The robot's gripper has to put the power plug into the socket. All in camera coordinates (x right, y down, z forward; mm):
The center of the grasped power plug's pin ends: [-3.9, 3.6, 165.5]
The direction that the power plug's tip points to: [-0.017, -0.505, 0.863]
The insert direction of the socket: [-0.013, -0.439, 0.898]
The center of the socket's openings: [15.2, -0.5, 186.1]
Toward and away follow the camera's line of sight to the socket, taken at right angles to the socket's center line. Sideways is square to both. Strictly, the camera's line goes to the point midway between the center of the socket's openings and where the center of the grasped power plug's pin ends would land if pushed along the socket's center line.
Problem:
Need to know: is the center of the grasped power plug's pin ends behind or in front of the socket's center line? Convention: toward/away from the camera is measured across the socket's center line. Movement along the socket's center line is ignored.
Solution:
in front
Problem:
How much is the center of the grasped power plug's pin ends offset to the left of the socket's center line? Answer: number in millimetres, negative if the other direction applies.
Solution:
18.8
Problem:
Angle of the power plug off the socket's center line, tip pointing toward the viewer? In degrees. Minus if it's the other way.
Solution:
4.3
